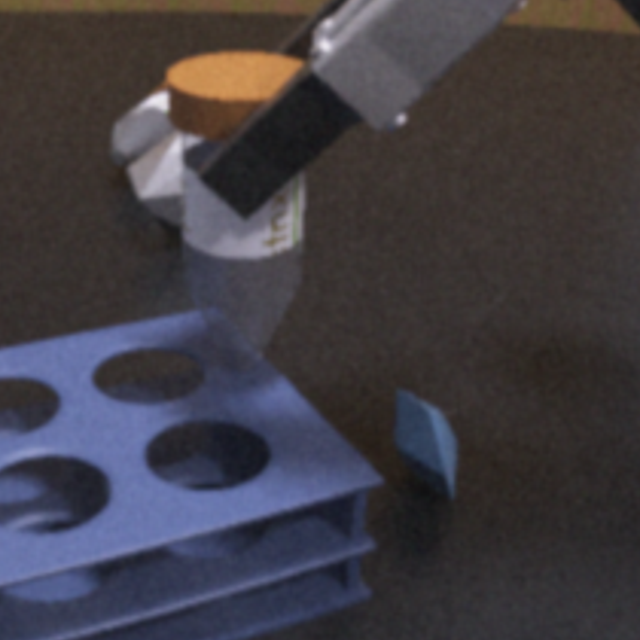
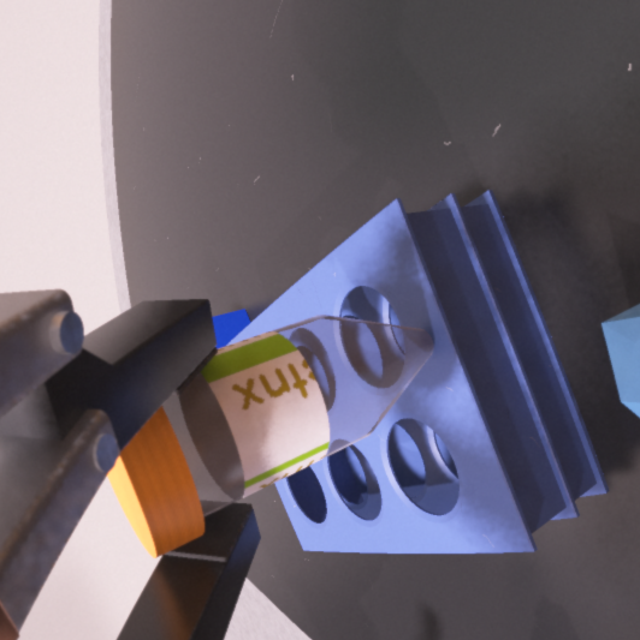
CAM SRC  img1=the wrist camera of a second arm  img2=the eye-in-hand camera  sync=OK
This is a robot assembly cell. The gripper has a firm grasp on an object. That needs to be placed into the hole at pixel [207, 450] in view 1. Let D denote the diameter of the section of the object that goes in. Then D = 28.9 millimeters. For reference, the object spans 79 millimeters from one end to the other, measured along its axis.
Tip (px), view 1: (242, 363)
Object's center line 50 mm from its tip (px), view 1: (242, 188)
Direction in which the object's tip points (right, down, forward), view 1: [-0.02, 0.88, 0.48]
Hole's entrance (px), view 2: (418, 469)
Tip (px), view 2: (423, 342)
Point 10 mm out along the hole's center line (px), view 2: (391, 482)
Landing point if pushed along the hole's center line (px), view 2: (427, 341)
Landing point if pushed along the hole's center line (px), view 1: (241, 367)
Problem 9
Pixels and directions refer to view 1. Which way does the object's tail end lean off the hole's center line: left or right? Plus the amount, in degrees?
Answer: Left, 1 deg
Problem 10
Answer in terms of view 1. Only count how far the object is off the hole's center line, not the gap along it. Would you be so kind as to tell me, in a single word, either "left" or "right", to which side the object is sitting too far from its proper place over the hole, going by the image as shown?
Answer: right
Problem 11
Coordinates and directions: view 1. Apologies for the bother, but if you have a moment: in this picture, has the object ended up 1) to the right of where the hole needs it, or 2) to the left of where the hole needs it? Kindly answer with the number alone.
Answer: 1
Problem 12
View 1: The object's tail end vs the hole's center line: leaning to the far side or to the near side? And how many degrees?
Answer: Near side, 3 deg
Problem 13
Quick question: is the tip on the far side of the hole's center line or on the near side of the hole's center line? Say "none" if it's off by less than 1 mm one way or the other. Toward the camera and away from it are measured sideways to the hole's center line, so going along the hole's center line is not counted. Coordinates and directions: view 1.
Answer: Far side
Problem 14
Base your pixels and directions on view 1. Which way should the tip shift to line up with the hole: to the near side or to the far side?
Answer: Near side
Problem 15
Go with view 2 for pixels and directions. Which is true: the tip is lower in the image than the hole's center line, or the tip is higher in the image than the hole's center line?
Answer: Higher
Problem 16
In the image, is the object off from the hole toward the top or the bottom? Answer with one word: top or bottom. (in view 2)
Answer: top
